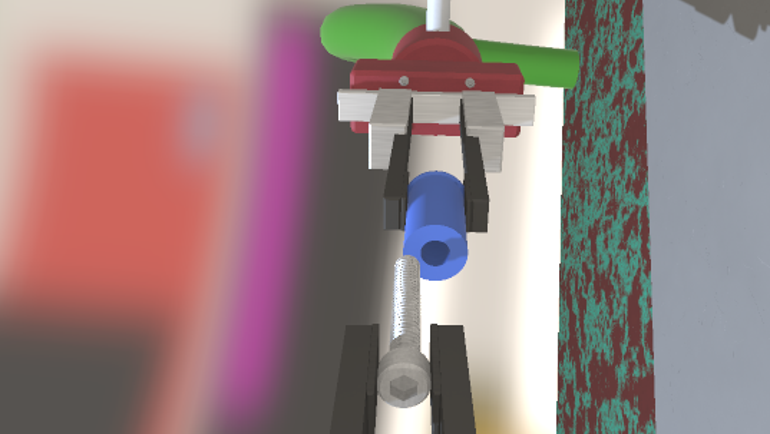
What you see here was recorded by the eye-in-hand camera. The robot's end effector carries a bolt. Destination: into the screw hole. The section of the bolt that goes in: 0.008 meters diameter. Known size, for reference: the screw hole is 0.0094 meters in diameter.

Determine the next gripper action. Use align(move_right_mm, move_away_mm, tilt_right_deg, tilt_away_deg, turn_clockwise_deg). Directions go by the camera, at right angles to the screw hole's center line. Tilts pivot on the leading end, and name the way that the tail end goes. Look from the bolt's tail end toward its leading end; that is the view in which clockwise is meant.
align(8.5, -2.9, -2, 4, 0)
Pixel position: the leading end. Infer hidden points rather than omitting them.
[407, 265]
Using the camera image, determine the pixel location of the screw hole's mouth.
[435, 253]
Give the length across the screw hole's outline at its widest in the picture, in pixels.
30 px
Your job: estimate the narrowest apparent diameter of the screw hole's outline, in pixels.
26 px
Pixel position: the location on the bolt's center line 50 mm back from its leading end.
[404, 372]
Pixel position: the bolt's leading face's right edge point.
[419, 266]
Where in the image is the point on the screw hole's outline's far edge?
[434, 266]
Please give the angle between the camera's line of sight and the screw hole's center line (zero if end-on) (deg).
32°
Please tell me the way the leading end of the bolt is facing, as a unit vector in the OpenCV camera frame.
[-0.02, -0.29, 0.96]
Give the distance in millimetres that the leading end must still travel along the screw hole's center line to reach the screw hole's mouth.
3.1 mm
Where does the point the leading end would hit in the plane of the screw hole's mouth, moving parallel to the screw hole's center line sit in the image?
[408, 260]
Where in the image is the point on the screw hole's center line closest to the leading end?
[435, 258]
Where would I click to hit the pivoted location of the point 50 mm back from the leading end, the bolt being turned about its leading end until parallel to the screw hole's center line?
[398, 383]
